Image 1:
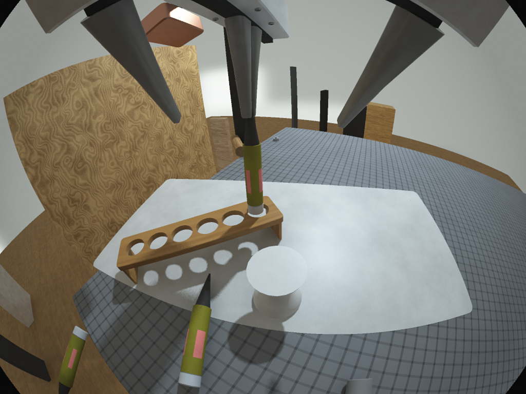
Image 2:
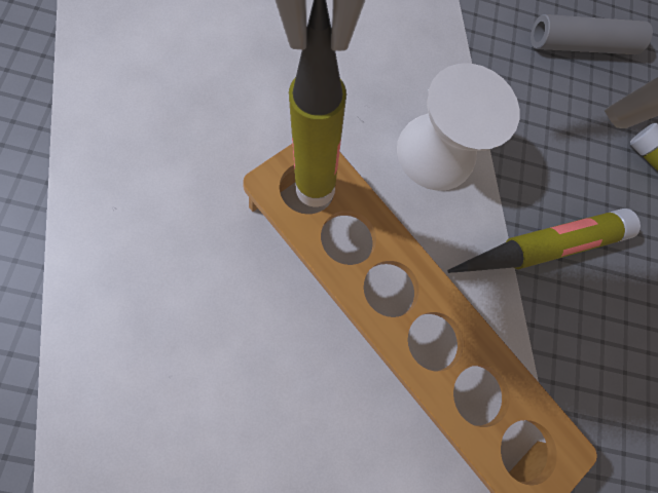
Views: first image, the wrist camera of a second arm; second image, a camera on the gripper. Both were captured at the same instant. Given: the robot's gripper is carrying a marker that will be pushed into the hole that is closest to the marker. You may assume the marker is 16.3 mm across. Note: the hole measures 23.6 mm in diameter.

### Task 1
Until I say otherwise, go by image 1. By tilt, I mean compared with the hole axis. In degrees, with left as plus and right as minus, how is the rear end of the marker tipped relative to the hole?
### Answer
-2.6°
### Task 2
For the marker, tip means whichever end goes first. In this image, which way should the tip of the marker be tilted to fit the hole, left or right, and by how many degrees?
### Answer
Right, 2.6 degrees
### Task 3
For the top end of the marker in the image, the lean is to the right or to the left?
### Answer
right
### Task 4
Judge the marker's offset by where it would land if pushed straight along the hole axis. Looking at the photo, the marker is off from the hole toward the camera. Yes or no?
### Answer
Yes
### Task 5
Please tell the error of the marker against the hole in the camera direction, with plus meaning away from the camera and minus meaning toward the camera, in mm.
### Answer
-3 mm
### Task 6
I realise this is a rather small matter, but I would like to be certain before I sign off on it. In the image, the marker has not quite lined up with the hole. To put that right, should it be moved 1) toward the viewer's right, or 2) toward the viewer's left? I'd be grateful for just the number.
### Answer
1
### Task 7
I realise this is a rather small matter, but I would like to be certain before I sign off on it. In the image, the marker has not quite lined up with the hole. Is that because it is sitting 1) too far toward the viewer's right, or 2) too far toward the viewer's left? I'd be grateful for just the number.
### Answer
2
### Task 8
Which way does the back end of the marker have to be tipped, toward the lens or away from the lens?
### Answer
Toward the lens
